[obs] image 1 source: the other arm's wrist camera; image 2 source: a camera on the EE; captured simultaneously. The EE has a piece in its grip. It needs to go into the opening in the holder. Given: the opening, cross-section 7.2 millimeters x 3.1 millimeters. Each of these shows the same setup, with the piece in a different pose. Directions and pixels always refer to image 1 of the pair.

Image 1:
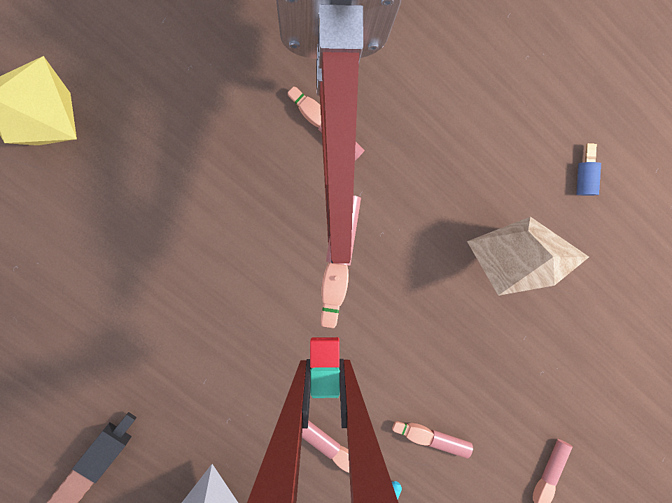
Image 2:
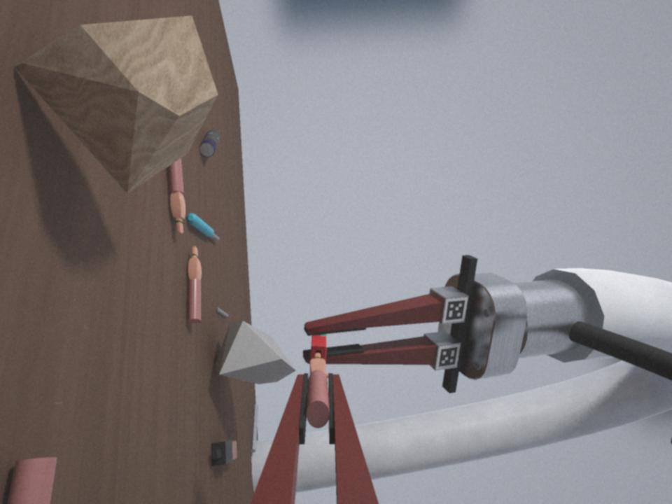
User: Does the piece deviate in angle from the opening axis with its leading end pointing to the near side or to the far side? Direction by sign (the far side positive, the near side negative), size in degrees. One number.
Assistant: +1

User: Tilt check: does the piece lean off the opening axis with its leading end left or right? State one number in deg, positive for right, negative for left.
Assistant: -10

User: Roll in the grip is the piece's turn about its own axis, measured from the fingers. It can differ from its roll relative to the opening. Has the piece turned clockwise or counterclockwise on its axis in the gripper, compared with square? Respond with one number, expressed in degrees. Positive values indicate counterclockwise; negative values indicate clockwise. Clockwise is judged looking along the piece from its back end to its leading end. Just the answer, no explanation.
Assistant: 0
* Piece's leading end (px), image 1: (327, 326)
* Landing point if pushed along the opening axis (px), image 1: (328, 338)

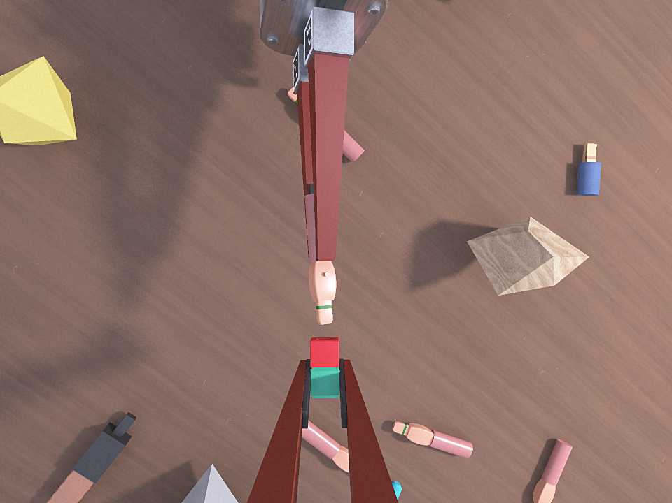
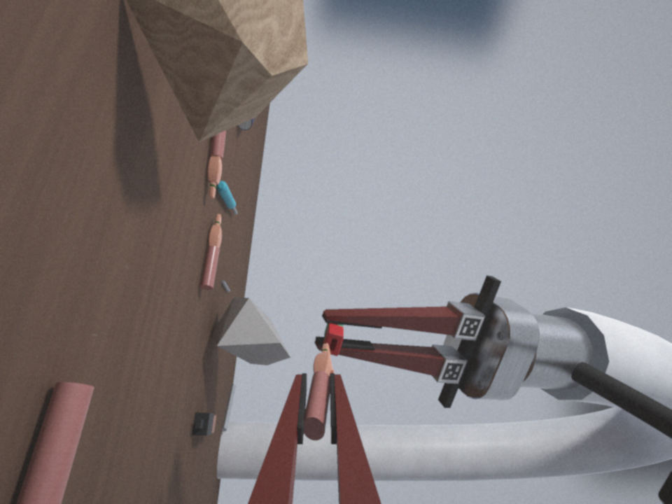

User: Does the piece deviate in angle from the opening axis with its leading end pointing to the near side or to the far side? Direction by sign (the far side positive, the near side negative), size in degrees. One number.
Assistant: -3

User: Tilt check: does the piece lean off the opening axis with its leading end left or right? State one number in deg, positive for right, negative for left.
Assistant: +3

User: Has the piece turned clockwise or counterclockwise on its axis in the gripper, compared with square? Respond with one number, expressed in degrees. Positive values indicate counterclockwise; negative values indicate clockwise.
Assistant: +11
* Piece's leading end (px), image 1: (325, 323)
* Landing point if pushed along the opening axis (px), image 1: (325, 337)

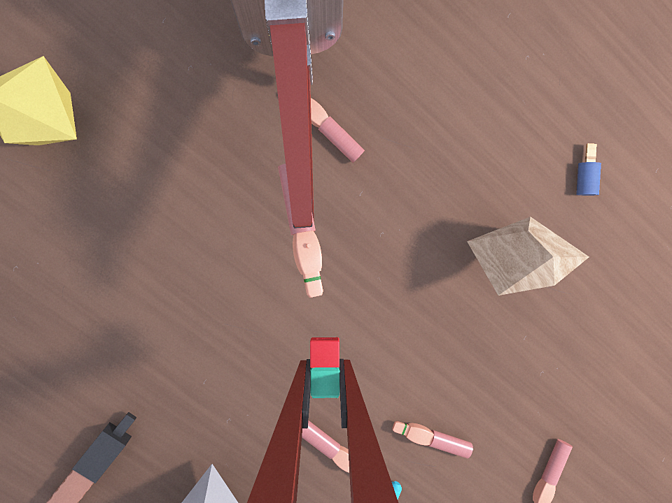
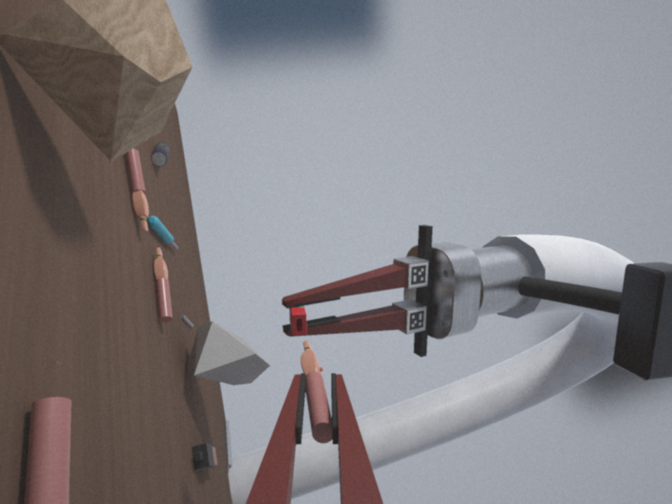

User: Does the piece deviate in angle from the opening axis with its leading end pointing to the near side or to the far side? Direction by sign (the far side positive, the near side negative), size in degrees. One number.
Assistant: 0

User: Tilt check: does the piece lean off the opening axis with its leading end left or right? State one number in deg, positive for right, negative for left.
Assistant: +10

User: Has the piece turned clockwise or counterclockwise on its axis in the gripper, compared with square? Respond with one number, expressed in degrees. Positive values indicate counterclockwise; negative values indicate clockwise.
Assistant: +17
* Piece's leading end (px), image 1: (315, 296)
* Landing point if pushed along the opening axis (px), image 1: (316, 340)

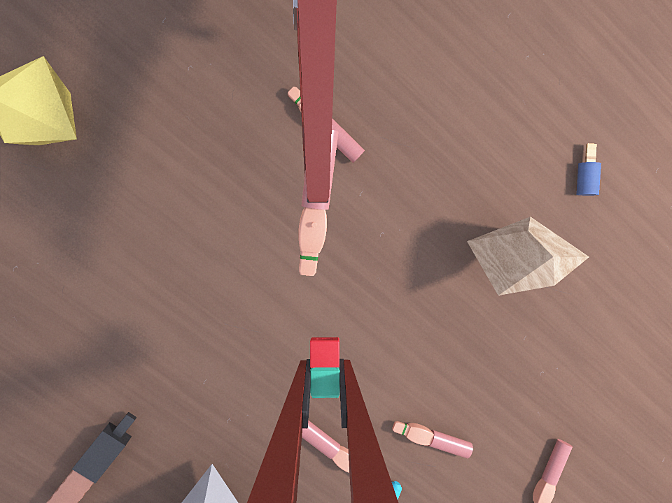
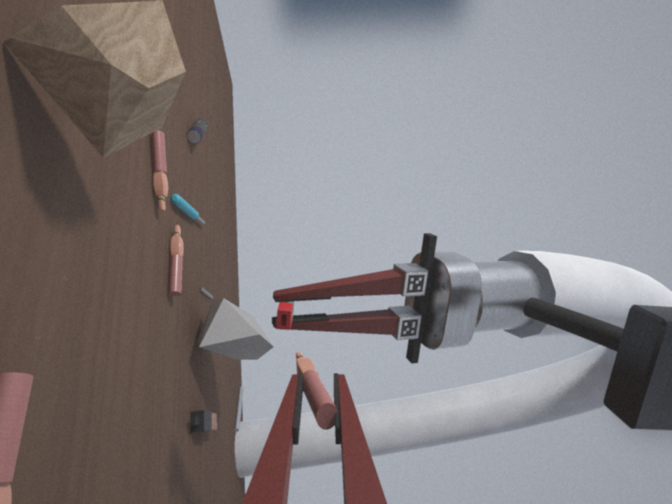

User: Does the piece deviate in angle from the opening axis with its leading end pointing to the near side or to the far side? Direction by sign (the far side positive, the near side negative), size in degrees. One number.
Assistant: +14

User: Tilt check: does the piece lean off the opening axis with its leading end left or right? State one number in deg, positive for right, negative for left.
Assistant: -7

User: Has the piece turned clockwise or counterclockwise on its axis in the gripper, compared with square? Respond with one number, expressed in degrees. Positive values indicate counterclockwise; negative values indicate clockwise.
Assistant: +3
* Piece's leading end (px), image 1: (306, 274)
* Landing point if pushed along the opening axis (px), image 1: (307, 343)

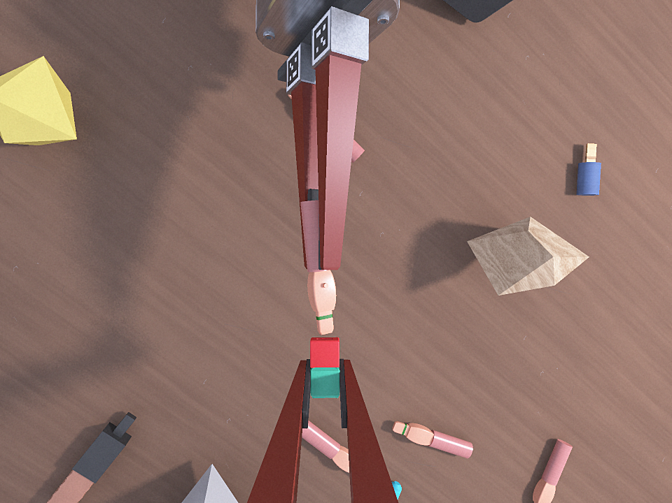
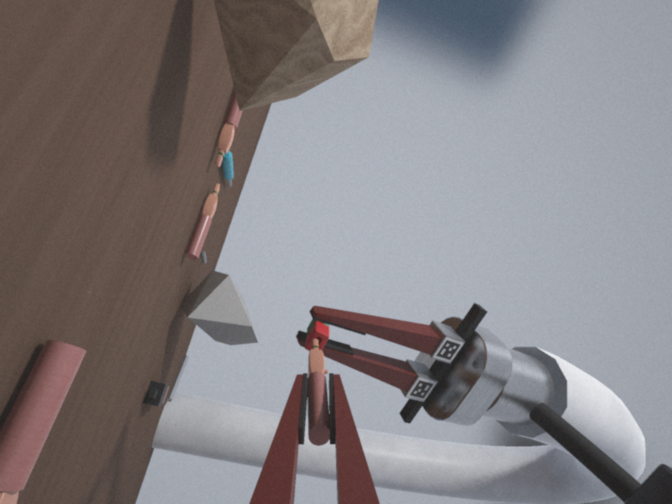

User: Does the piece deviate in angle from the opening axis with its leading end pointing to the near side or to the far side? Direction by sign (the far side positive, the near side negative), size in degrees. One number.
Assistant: +7

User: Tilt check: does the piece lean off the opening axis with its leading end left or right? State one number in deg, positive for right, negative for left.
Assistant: +5

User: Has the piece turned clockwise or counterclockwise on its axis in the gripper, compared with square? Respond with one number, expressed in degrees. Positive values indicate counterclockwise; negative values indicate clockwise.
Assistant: -3
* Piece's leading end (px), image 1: (326, 333)
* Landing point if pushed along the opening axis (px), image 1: (326, 338)
